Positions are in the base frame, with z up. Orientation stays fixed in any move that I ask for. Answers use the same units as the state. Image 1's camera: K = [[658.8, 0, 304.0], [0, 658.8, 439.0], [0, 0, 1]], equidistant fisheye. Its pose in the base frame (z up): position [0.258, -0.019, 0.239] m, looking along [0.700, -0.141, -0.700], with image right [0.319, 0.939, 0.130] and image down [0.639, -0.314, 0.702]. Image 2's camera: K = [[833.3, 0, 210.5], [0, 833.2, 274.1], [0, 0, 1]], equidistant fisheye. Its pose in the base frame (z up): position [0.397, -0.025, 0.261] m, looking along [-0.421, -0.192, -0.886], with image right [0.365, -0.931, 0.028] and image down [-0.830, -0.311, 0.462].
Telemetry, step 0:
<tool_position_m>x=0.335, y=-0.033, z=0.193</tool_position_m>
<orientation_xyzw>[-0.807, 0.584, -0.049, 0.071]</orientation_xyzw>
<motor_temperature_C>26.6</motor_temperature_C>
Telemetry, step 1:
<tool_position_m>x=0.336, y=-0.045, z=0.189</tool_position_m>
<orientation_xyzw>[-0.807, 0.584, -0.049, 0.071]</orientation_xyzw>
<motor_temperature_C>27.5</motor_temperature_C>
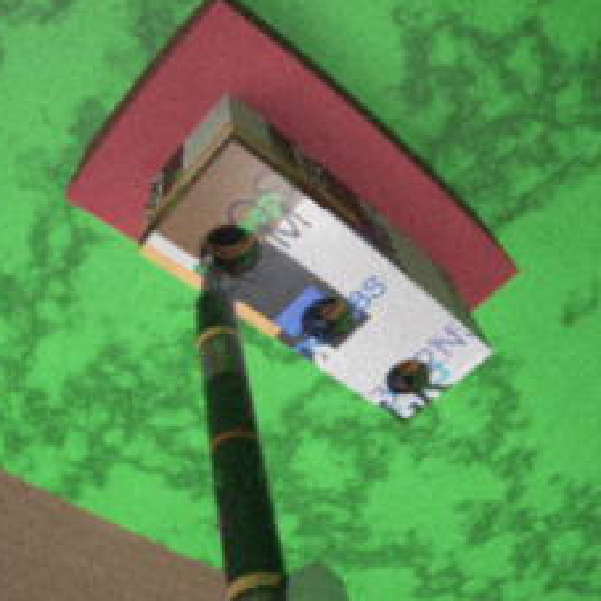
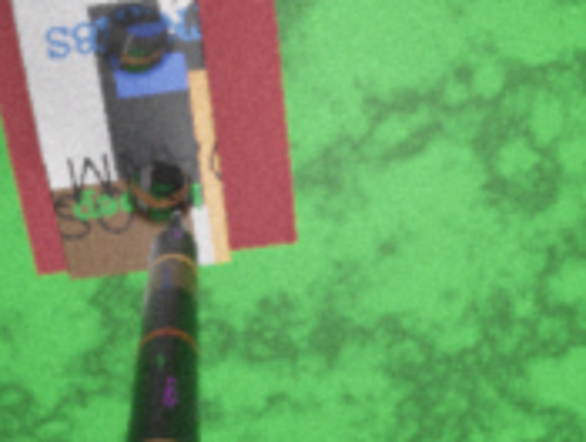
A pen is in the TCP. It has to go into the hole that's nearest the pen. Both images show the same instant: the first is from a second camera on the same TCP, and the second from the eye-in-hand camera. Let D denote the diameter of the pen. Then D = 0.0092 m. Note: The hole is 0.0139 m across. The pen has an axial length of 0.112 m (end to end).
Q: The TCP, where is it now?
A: x=0.336, y=-0.045, z=0.189

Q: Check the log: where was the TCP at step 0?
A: x=0.335, y=-0.033, z=0.193
